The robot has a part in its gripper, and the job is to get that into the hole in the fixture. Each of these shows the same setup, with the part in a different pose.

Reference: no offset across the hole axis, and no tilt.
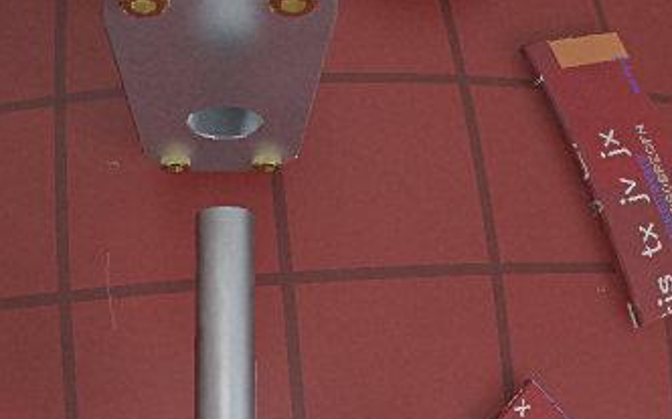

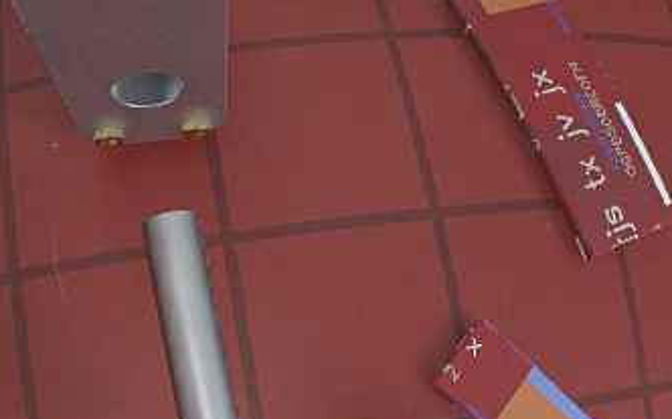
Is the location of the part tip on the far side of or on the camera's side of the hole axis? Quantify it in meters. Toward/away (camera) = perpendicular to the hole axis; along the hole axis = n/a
camera's side, 0.0015 m
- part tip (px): (170, 221)
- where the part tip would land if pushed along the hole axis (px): (161, 85)

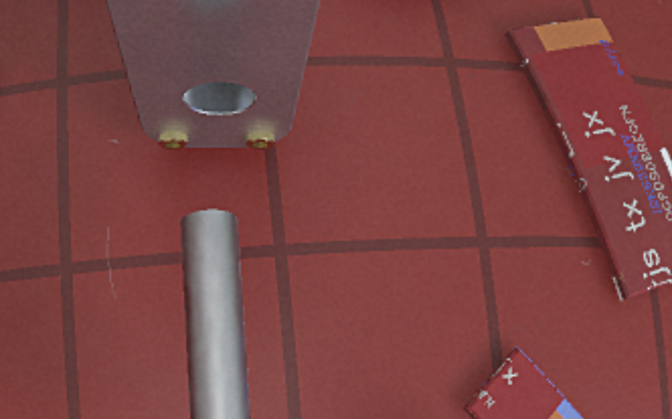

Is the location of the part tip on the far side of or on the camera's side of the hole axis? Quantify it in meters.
camera's side, 0.0001 m
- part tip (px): (208, 221)
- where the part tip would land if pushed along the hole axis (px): (209, 99)

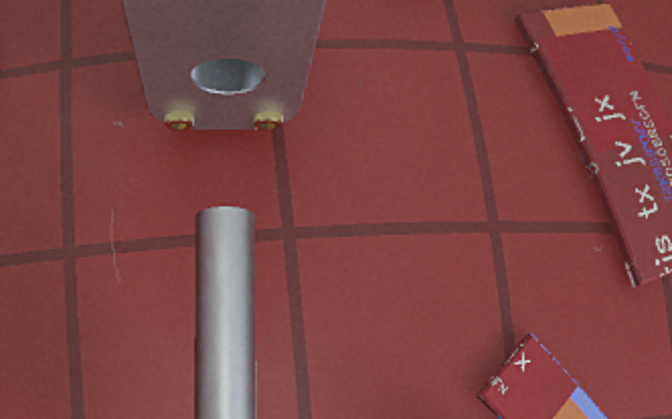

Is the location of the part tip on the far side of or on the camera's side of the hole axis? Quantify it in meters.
camera's side, 0.0003 m
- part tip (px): (225, 215)
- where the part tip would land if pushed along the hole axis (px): (225, 75)

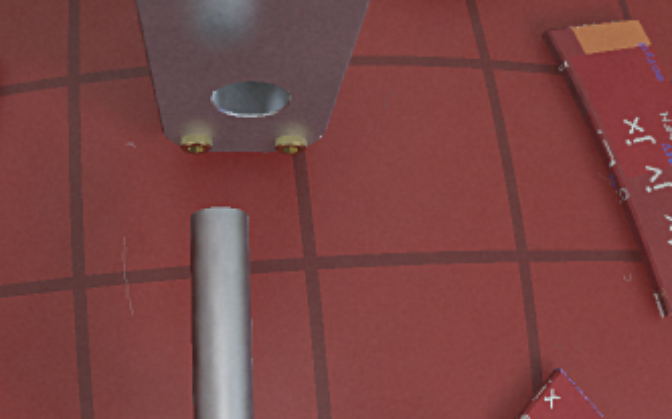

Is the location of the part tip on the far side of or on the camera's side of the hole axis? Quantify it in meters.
far side, 0.0059 m
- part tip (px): (219, 217)
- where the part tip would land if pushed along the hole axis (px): (219, 117)

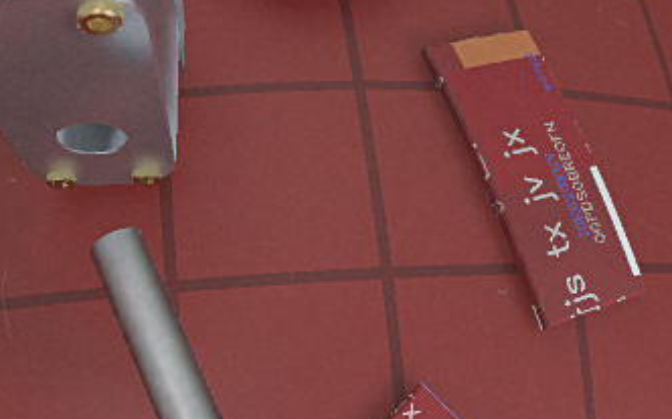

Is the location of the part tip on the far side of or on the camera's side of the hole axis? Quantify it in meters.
far side, 0.0001 m
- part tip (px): (116, 243)
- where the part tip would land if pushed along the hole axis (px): (120, 140)

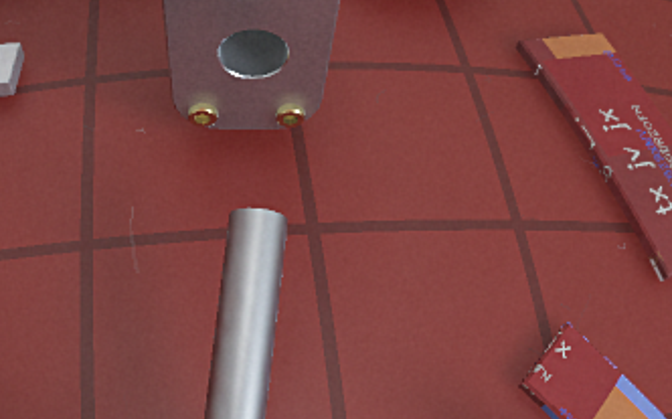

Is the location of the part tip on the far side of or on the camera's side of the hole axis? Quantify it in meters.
far side, 0.0046 m
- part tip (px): (258, 217)
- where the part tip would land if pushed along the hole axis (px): (254, 73)

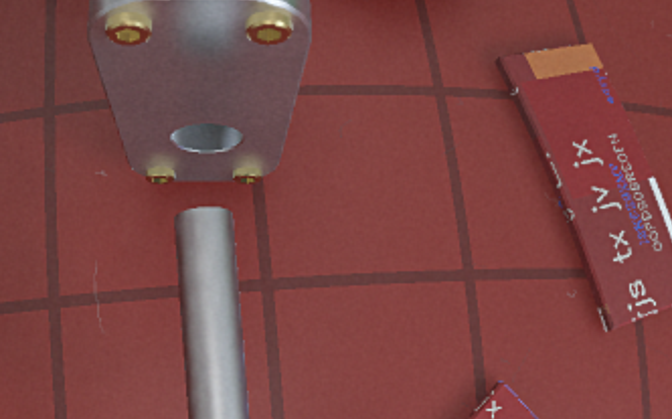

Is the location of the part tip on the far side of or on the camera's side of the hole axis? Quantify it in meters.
camera's side, 0.0058 m
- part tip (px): (203, 216)
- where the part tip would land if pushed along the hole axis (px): (204, 123)
